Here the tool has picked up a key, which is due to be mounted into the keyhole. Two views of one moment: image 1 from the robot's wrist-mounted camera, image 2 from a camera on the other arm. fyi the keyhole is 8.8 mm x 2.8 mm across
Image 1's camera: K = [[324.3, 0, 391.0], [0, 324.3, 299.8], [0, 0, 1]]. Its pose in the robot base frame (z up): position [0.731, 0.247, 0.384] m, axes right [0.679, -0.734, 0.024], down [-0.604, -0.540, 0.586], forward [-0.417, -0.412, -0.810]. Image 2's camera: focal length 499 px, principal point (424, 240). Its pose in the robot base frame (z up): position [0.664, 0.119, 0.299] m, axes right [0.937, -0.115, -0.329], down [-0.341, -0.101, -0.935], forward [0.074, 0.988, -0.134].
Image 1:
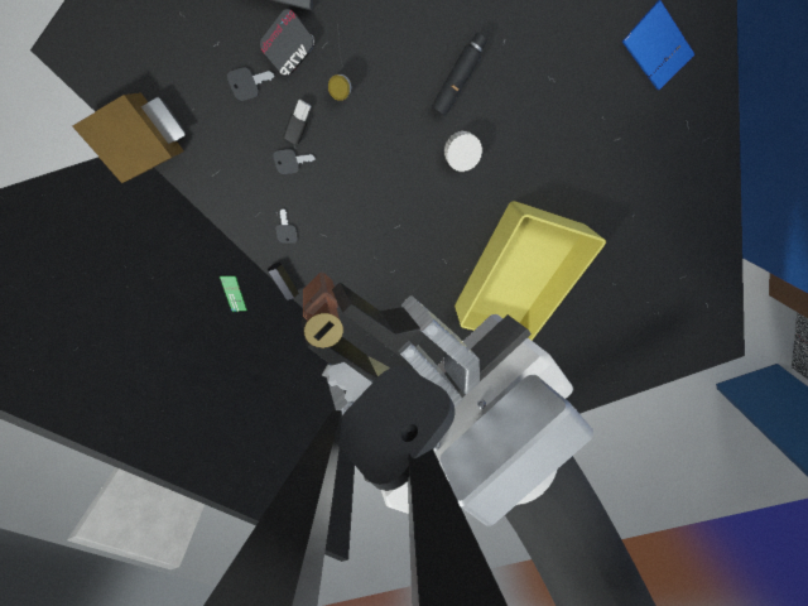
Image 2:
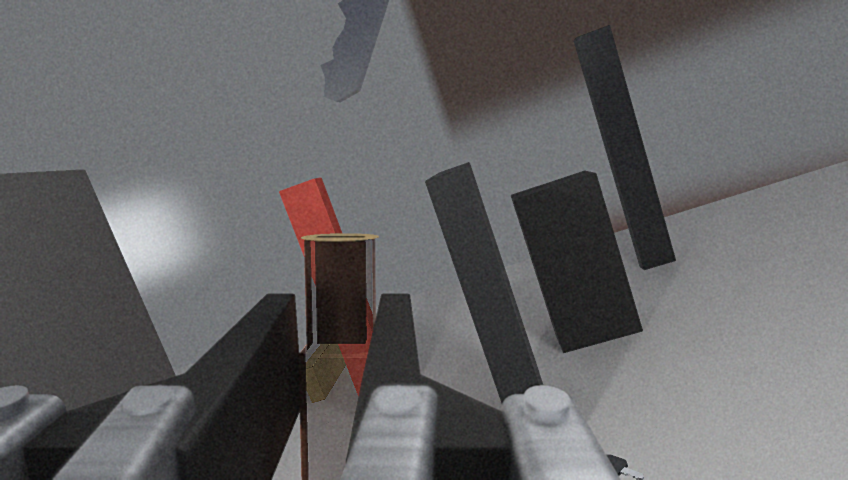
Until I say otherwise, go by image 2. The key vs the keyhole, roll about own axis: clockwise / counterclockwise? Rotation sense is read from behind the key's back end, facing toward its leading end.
Clockwise
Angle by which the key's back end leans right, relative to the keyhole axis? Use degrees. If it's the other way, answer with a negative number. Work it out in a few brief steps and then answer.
Leading end at (332, 99)
10 mm back along its center line: (349, 41)
If it were straight, that would be at (331, 39)
The difference has a component of 18.7 px right
At about 6.0 px/mm, that's 18.7 / 6.0 = 3.1 mm
Its back end leans asin(3.1 / 10) = 18° that way, so its leading end points left
So: 18
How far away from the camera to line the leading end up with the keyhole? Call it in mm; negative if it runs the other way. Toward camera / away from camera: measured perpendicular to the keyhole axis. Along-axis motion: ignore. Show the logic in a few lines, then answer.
Image 2: leading end at (332, 99), keyhole at (340, 237)
Image 1: leading end at (331, 370), keyhole at (323, 330)
Let g be the gap along the axis, d the offset away from image 2's camera, and s the offset to the right in image 2
s ≈ -1.0 mm
In image 2 it looks 23.8 mm out along the axis: 1.0 g + 0.09 d = 23.8
In image 1 it looks 0.7 mm across the axis (right is positive): -0.77 d + 0.64 s = 0.7
Solving: g = 24.0 mm, d = -1.7 mm
So: 1.7
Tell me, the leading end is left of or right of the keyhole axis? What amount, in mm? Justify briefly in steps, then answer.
Leading end at (332, 99), keyhole at (340, 237)
Gap along the axis ≈ 24.1 mm
Pushed straight in, it lands at (334, 238)
Its miss has a component of 5.8 px left
Scale that way ≈ 5.65 px/mm
Offset = 5.8 / 5.65 = 1.0 mm
So: Left, 1.0 mm
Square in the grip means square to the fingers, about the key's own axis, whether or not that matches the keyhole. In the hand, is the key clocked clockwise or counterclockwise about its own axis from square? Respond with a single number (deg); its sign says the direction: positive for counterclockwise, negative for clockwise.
34
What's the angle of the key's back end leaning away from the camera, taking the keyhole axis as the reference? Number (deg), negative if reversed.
-14
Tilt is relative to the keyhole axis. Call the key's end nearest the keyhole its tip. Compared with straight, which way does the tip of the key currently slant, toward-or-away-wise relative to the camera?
Away from the camera
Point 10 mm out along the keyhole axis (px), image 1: (325, 343)
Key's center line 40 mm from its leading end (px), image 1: (414, 438)
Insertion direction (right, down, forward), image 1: [-0.25, -0.35, 0.90]
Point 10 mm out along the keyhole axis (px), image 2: (339, 181)
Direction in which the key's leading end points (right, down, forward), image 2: [-0.35, 0.90, 0.26]
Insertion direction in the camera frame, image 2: [0.00, 0.99, 0.10]
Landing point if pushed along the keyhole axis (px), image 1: (326, 335)
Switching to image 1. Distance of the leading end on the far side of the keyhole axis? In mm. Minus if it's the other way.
2.0
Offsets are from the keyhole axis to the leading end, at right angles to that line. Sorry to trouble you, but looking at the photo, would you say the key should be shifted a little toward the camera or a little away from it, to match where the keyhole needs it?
toward
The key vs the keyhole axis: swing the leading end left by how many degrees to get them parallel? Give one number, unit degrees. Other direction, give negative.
-22
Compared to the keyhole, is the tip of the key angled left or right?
Left.
